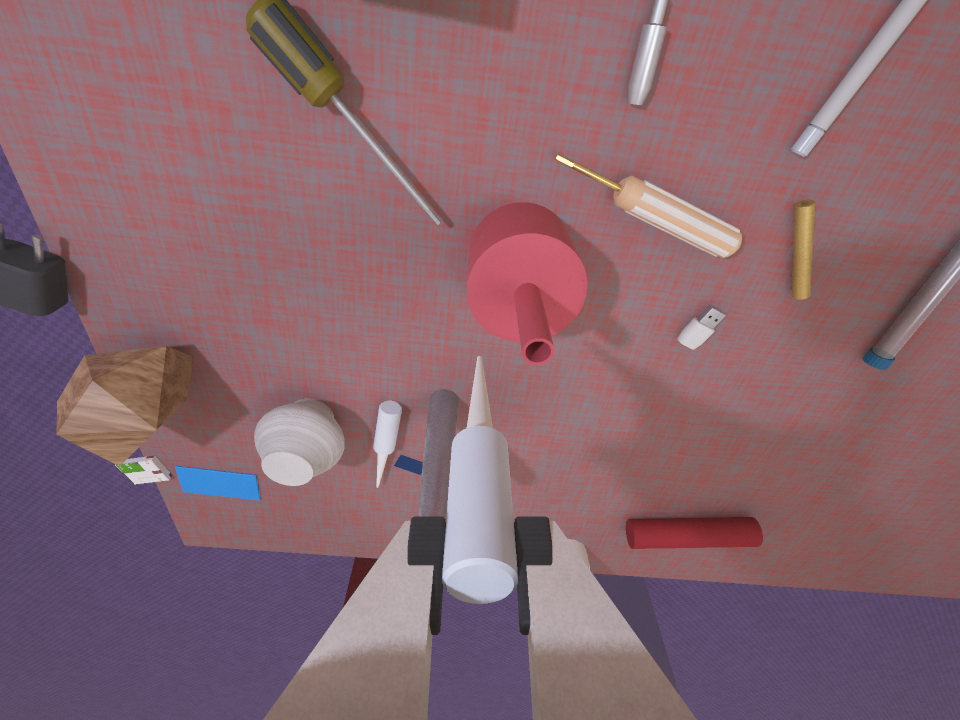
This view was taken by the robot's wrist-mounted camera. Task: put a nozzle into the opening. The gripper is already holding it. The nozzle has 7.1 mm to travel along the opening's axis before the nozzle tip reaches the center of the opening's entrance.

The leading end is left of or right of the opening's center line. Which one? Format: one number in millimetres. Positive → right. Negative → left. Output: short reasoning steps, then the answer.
Leading end at (479, 357), opening at (538, 352)
Gap along the axis ≈ 7.1 mm
Pushed straight in, it lands at (479, 347)
Its miss has a component of 57.9 px left
Scale that way ≈ 2.41 px/mm
Offset = 57.9 / 2.41 = 24.0 mm
So: -24.0
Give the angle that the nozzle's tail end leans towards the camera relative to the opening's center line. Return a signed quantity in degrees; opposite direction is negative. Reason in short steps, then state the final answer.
Leading end at (479, 357)
50 mm back along its center line: (479, 444)
If it were straight, that would be at (479, 451)
The difference has a component of 6.5 px towards the camera
At about 2.28 px/mm, that's 6.5 / 2.28 = 2.9 mm
Its tail end leans asin(2.9 / 50) = 3° that way, so its leading end points away from the camera
So: +3
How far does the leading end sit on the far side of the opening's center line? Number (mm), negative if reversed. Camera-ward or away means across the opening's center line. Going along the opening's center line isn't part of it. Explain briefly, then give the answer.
Leading end at (479, 357), opening at (538, 352)
Gap along the axis ≈ 7.1 mm
Pushed straight in, it lands at (479, 347)
Its miss has a component of 9.7 px towards the camera
Scale that way ≈ 1.98 px/mm
Offset = 9.7 / 1.98 = 4.9 mm
So: -4.9
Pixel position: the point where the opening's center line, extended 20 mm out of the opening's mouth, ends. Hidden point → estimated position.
(543, 381)
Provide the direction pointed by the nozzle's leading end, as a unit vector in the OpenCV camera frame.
[0.00, -0.54, 0.84]
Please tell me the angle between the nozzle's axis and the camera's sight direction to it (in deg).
32
